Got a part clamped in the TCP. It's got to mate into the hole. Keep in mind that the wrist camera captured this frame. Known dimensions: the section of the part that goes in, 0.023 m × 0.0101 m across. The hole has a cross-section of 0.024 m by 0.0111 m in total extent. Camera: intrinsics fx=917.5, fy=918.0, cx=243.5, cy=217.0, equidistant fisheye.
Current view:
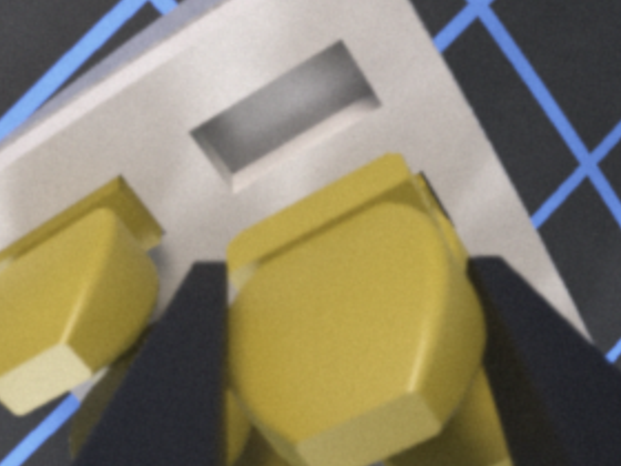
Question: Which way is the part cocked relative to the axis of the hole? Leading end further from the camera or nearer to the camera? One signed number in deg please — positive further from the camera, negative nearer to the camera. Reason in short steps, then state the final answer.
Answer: Leading end at [330, 220]
30 mm back along its center line: [358, 378]
If it were straight, that would be at [364, 371]
The difference has a component of 5.8 px further from the camera
At about 8.54 px/mm, that's 5.8 / 8.54 = 0.7 mm
Its back end leans asin(0.7 / 30) = 1° that way, so its leading end points nearer to the camera
Answer: -1

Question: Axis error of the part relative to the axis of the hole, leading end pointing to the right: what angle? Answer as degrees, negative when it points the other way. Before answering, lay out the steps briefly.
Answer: Leading end at [330, 220]
30 mm back along its center line: [358, 378]
If it were straight, that would be at [364, 371]
The difference has a component of 7.3 px to the left
At about 10.89 px/mm, that's 7.3 / 10.89 = 0.7 mm
Its back end leans asin(0.7 / 30) = 1° that way, so its leading end points to the right
Answer: 1

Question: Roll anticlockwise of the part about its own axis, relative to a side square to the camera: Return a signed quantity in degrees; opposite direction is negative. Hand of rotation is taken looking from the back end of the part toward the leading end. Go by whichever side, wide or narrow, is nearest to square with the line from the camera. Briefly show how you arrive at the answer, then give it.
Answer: Across its leading end, its midline runs from [259, 257] to [404, 181]
Square to the camera, that would run from [249, 235] to [412, 205]
So it's rolled about 20° anticlockwise
Answer: 20

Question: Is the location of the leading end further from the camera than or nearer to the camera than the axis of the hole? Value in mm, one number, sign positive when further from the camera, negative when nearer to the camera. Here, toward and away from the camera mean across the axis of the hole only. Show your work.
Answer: Leading end at [330, 220], hole at [285, 118]
Gap along the axis ≈ 17.8 mm
Pushed straight in, it lands at [316, 160]
Its miss has a component of 47.2 px further from the camera
Scale that way ≈ 6.8 px/mm
Offset = 47.2 / 6.8 = 6.9 mm
Answer: 6.9

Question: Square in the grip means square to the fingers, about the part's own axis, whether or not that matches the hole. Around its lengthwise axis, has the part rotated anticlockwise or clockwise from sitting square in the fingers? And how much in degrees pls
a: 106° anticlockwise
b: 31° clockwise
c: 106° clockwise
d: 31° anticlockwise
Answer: d
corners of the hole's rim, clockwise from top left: [188, 132], [341, 38], [383, 105], [233, 194]
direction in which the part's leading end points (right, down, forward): [0.00, -0.48, 0.88]
